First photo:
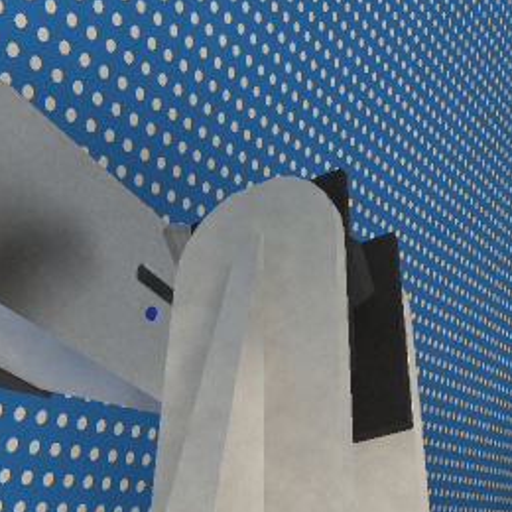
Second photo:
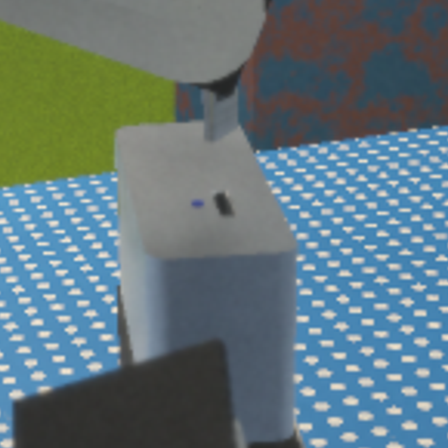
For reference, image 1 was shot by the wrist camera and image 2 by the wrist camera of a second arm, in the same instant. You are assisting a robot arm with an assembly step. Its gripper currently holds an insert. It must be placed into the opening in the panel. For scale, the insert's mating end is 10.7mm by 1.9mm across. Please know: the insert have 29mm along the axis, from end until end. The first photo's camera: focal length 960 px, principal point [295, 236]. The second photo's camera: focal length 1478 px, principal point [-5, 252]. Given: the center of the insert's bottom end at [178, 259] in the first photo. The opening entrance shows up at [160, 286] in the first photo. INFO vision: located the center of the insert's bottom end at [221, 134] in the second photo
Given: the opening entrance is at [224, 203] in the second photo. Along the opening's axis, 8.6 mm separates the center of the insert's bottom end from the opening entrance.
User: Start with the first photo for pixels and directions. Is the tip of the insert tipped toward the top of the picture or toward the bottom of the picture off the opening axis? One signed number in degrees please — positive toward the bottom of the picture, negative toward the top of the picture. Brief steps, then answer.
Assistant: Tip at [178, 259]
20 mm back along its center line: [299, 267]
If it were straight, that would be at [307, 272]
The difference has a component of 3.8 px toward the top of the picture
At about 8.25 px/mm, that's 3.8 / 8.25 = 0.5 mm
Its back end leans asin(0.5 / 20) = 1° that way, so its tip points toward the bottom of the picture
=> +1

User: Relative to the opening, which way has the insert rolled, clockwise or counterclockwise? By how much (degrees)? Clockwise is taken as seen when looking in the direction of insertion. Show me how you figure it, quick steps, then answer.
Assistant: Across its tip, its midline runs from [165, 226] to [190, 291]
Matched to the opening, that would run from [154, 241] to [200, 276]
So it's rolled about 31° clockwise
=> clockwise, 31°

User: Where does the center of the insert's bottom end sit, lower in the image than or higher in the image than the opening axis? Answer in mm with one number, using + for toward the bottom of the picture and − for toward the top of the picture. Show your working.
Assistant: Tip at [178, 259], opening at [160, 286]
Gap along the axis ≈ 8.6 mm
Pushed straight in, it lands at [129, 254]
Its miss has a component of 28.0 px toward the top of the picture
Scale that way ≈ 7.11 px/mm
Offset = 28.0 / 7.11 = 3.9 mm
=> -3.9

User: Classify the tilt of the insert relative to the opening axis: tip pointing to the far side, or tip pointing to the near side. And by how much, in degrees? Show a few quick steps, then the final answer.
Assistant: If it were straight, the insert would be seen about 52° from end-on
It's seen about 46° from end-on
Its back end leans 52 - 46 = 6° to the near side, so its tip points to the far side
=> far side, 6°

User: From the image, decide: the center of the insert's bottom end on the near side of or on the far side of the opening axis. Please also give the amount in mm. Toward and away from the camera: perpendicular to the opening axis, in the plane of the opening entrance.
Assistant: near side, 7.6 mm

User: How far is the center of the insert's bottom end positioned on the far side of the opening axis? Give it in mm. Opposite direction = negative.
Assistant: -7.6

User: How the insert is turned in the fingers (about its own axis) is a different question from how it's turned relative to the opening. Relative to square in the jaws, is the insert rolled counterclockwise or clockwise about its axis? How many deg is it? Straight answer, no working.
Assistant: clockwise, 27°
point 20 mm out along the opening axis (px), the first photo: [277, 300]
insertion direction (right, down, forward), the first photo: [-0.85, -0.06, 0.52]
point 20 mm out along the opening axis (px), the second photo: [224, 83]
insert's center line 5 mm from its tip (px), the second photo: [220, 104]
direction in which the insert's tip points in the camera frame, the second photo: [0.08, 0.95, 0.31]
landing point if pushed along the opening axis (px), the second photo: [221, 184]
